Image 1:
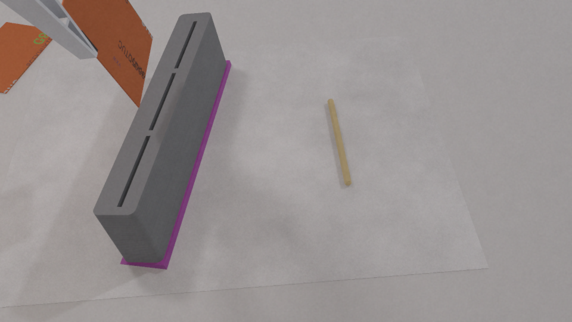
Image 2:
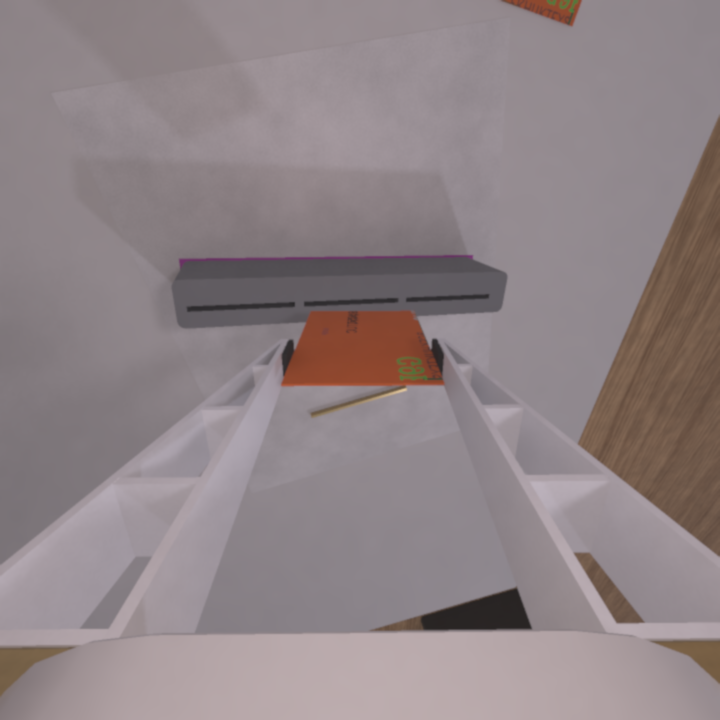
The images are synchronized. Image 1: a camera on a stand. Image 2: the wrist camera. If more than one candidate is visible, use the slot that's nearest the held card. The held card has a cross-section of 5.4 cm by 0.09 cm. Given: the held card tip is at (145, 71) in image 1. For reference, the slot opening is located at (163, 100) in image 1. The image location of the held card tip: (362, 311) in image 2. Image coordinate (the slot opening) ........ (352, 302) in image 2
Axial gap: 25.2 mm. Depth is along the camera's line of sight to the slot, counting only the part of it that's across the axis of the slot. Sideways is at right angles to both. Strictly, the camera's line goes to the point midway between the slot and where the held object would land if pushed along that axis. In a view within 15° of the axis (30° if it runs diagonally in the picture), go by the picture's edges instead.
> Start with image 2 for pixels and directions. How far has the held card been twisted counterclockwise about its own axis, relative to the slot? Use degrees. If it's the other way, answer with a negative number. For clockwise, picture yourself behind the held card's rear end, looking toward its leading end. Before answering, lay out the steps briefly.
Across its leading end, its midline runs from (313, 311) to (411, 311)
Matched to the slot, that would run from (313, 310) to (411, 313)
So it's rolled about 2° counterclockwise
=> 2
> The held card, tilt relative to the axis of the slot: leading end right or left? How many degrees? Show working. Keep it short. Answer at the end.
Leading end at (362, 311)
50 mm back along its center line: (362, 345)
If it were straight, that would be at (394, 348)
The difference has a component of 30.2 px left
At about 2.33 px/mm, that's 30.2 / 2.33 = 13.0 mm
Its rear end leans asin(13.0 / 50) = 15° that way, so its leading end points right
=> 15° right
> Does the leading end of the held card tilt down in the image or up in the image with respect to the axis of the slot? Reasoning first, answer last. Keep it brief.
Leading end at (362, 311)
50 mm back along its center line: (362, 345)
If it were straight, that would be at (394, 348)
The difference has a component of 4.2 px up in the image
At about 2.23 px/mm, that's 4.2 / 2.23 = 1.9 mm
Its rear end leans asin(1.9 / 50) = 2° that way, so its leading end points down in the image
=> Down
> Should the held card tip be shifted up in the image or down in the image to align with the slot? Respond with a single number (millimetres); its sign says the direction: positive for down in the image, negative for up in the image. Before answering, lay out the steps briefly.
Leading end at (362, 311), slot at (352, 302)
Gap along the axis ≈ 25.2 mm
Pushed straight in, it lands at (351, 298)
Its miss has a component of 4.1 px up in the image
Scale that way ≈ 1.68 px/mm
Offset = 4.1 / 1.68 = 2.4 mm
=> 2.4
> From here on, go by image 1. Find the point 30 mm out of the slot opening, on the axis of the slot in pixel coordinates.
(147, 64)
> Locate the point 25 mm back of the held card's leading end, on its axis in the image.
(127, 46)
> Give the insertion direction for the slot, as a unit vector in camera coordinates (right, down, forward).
[0.18, 0.67, 0.72]
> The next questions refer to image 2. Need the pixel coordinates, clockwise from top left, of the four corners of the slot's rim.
(303, 301), (398, 297), (398, 302), (304, 306)
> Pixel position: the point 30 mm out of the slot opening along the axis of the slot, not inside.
(366, 318)
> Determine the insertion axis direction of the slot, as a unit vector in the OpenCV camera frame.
[-0.27, -0.42, 0.87]
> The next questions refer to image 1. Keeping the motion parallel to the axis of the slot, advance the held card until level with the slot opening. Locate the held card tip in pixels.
(159, 101)
